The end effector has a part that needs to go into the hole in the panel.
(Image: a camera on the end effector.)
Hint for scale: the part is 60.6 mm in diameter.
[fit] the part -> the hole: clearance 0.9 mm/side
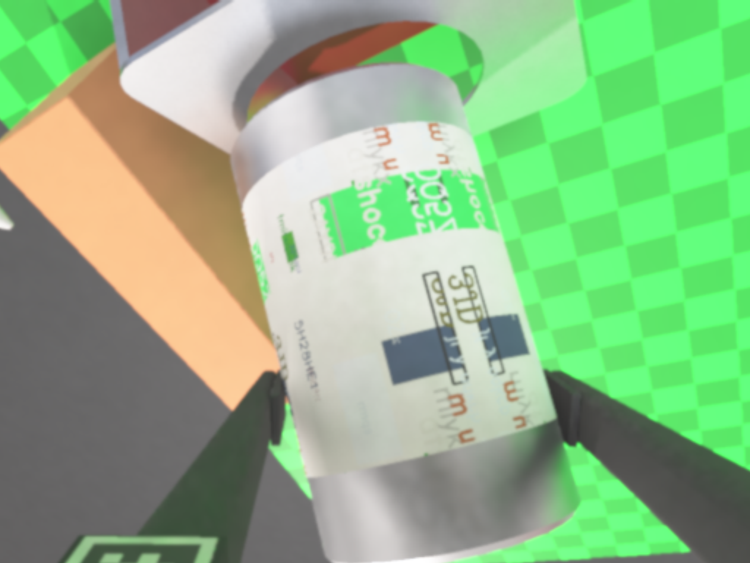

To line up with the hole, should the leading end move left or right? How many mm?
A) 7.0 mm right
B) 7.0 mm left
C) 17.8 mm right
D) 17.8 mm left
A

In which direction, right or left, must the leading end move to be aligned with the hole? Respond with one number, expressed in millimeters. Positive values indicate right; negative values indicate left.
7.0

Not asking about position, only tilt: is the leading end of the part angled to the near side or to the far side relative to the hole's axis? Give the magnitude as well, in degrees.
Near side, 2°

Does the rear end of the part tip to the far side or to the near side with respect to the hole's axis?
Far side

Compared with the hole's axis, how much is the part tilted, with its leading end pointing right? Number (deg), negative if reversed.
-3

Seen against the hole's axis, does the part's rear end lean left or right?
Right
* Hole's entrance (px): (364, 104)
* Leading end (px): (342, 131)
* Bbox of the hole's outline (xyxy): [247, 21, 483, 163]
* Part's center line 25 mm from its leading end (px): (366, 220)
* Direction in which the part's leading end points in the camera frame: [-0.24, -0.96, 0.14]

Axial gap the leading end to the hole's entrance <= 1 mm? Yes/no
No
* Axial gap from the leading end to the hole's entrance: 6.3 mm
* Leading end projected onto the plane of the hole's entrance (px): (337, 109)
